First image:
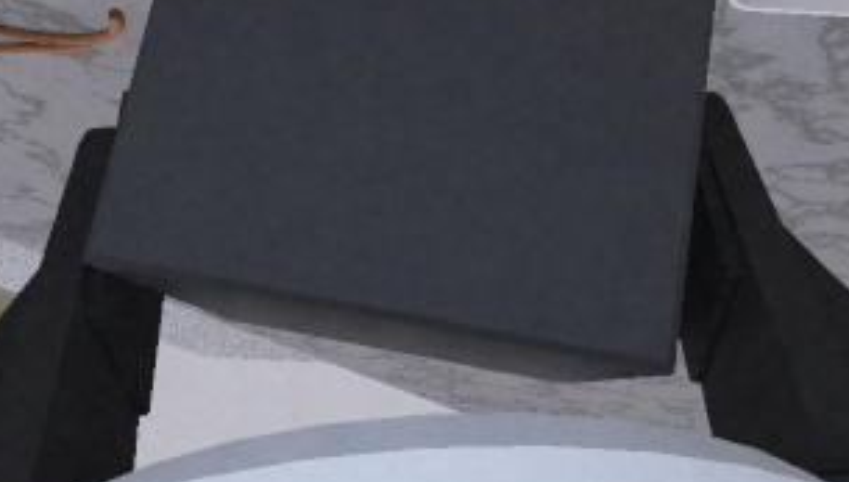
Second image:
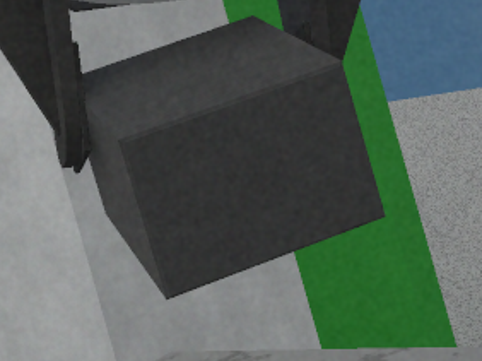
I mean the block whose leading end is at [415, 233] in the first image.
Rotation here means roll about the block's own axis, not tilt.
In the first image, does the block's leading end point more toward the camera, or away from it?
Away

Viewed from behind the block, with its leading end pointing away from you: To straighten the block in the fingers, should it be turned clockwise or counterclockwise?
Counterclockwise

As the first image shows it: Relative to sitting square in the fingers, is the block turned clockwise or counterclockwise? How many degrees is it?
Clockwise, 14°

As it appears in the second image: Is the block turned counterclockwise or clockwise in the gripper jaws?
Counterclockwise
